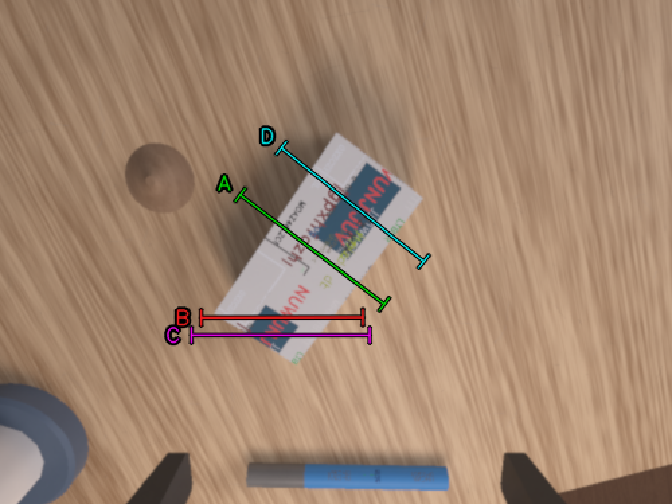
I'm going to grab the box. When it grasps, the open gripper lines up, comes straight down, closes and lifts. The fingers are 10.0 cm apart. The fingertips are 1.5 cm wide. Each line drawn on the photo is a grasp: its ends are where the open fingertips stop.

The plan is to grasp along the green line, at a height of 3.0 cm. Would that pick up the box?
Yes
